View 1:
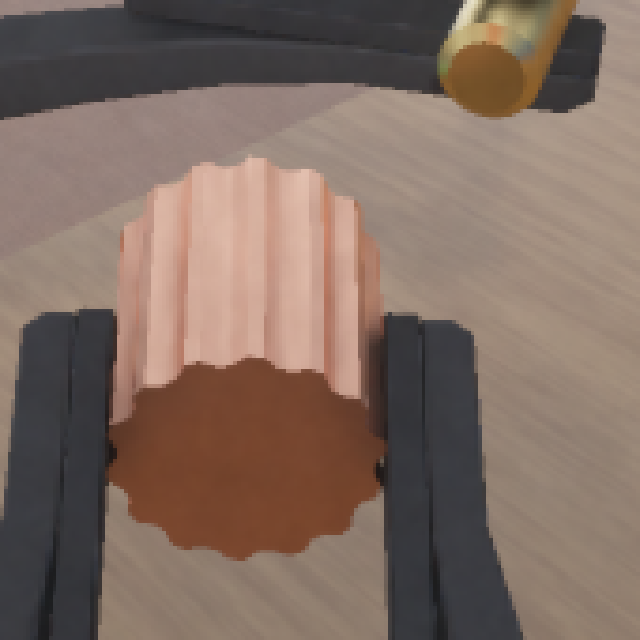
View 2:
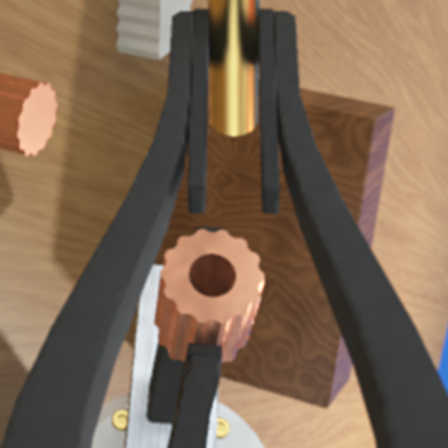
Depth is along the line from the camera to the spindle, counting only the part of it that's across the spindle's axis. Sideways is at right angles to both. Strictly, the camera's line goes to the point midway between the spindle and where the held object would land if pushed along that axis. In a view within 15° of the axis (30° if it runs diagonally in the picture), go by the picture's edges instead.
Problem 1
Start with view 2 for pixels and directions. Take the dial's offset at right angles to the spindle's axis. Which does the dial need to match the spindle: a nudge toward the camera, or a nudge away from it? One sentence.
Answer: It needs a nudge away from the camera.
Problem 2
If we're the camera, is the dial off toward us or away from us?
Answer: toward us
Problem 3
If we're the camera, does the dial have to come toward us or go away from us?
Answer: away from us
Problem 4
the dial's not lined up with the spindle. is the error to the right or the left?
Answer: to the left
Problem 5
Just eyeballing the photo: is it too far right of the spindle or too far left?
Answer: It's too far left.
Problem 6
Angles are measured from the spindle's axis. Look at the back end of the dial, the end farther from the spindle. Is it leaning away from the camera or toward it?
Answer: Away
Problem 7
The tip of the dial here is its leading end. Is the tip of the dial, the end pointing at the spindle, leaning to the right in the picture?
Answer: Yes
